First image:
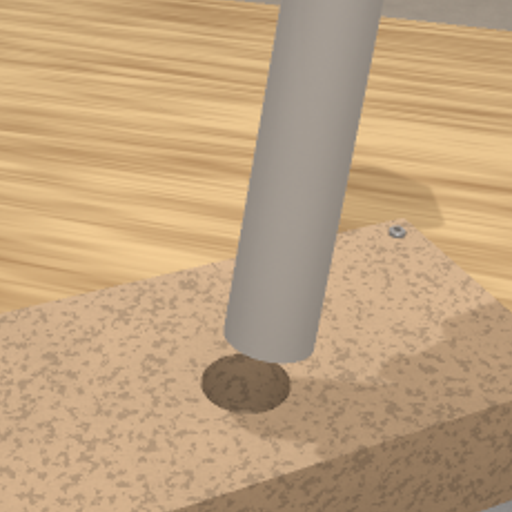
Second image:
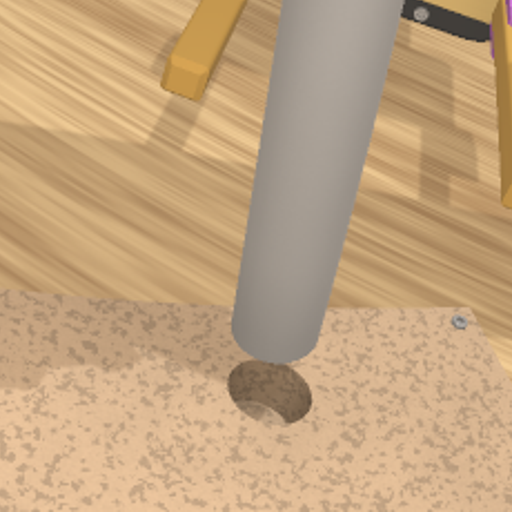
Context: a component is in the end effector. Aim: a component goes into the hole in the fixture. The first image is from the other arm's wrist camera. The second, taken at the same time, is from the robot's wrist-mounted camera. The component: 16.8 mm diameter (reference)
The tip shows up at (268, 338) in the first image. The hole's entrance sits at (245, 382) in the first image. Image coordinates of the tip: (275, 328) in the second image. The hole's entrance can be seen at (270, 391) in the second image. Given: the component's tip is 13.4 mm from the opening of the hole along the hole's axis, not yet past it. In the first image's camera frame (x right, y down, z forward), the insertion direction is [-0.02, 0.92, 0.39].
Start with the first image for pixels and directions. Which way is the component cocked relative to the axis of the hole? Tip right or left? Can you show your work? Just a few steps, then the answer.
Tip at (268, 338)
50 mm back along its center line: (317, 77)
If it were straight, that would be at (280, 88)
The difference has a component of 37.4 px right
At about 6.0 px/mm, that's 37.4 / 6.0 = 6.2 mm
Its rear end leans asin(6.2 / 50) = 7° that way, so its tip points left
So: Left
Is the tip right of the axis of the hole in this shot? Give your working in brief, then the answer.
Tip at (268, 338), hole at (245, 382)
Gap along the axis ≈ 13.4 mm
Pushed straight in, it lands at (266, 397)
Its miss has a component of 20.7 px right
Scale that way ≈ 5.33 px/mm
Offset = 20.7 / 5.33 = 3.9 mm
So: Yes
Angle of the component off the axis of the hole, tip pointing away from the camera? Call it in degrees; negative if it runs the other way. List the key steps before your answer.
If it were straight, the component would be seen about 52° from end-on
It's seen about 61° from end-on
Its rear end leans 61 - 52 = 9° farther from the camera, so its tip points closer to the camera
So: -9
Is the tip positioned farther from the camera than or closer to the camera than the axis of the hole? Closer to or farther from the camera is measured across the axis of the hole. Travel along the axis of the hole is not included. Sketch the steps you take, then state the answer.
The first image: tip at (268, 338), hole at (245, 382)
The second image: tip at (275, 328), hole at (270, 391)
Let g be the gap along the axis, d the offset away from the first image's camera, and s the offset to the right in the first image
s ≈ 3.9 mm
In the first image it looks 8.0 mm out along the axis: 0.77 g + 0.64 d - 0.01 s = 8.0
In the second image it looks 11.6 mm out along the axis: 0.68 g - 0.73 d - 0.05 s = 11.6
Solving: g = 13.5 mm, d = -3.6 mm
So: Closer
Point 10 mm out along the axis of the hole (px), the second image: (285, 359)
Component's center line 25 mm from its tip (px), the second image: (293, 241)
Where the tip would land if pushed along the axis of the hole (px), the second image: (256, 371)
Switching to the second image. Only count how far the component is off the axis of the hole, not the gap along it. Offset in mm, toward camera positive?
-3.4 mm
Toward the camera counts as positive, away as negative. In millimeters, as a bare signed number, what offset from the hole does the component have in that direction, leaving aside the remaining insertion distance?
-3.4
